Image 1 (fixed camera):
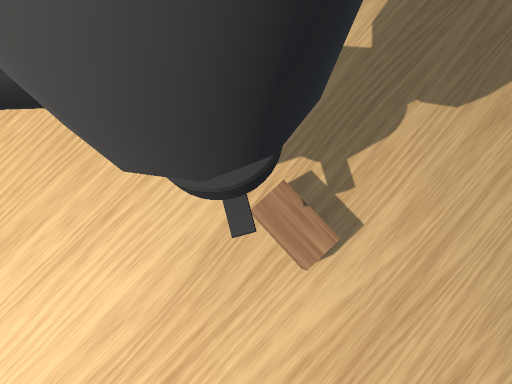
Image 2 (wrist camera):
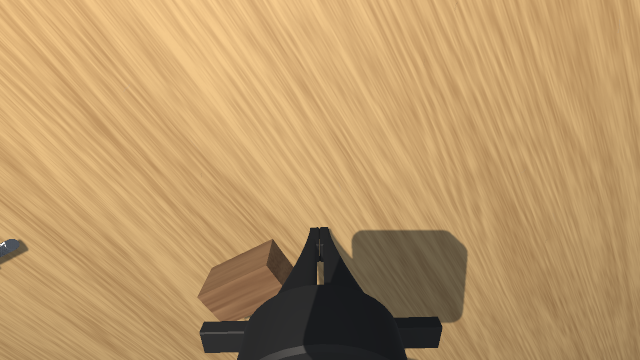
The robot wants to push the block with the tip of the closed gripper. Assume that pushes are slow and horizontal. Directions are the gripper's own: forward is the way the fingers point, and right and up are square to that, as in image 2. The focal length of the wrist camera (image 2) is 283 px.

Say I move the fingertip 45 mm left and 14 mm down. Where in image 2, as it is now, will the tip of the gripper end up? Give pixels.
[253, 254]

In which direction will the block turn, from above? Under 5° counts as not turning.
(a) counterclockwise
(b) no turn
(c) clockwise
a
